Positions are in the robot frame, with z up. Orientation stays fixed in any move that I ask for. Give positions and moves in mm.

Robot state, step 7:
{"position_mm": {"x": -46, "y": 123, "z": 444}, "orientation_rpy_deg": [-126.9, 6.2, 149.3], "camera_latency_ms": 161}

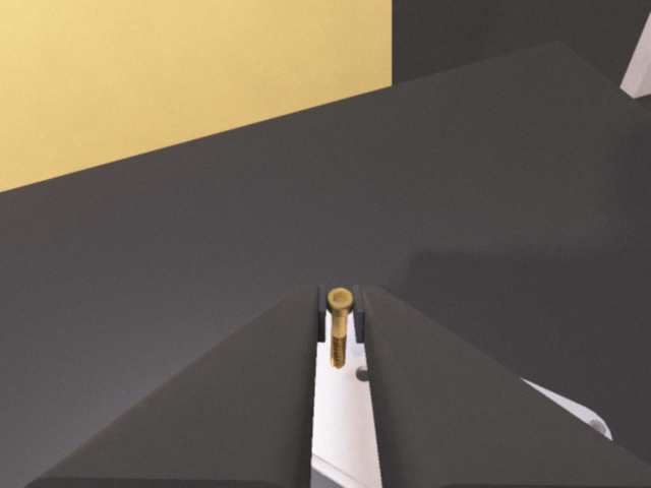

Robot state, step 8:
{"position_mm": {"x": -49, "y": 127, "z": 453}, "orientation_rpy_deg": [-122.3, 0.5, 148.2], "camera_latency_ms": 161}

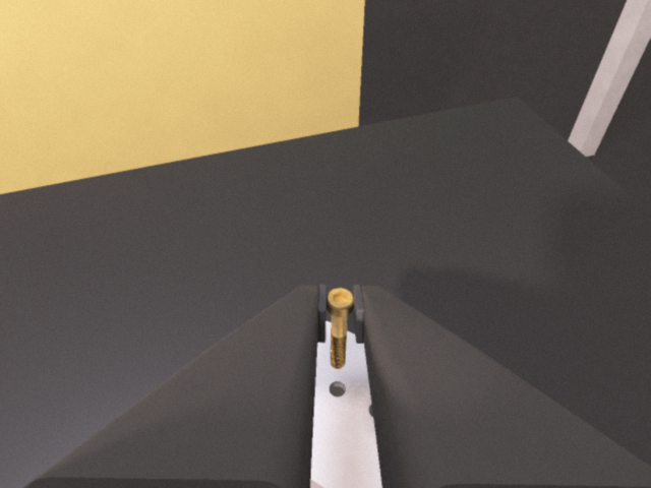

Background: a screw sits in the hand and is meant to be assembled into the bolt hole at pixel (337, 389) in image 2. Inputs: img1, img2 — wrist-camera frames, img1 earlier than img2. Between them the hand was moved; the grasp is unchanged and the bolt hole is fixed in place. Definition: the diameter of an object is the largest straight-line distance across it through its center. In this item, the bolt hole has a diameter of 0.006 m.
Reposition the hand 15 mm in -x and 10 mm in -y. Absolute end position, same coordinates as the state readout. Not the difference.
{"x": -64, "y": 117, "z": 453}

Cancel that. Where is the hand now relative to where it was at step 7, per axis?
{"x": -3, "y": 4, "z": 9}

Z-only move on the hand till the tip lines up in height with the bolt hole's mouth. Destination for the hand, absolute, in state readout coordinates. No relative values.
{"x": -49, "y": 127, "z": 435}
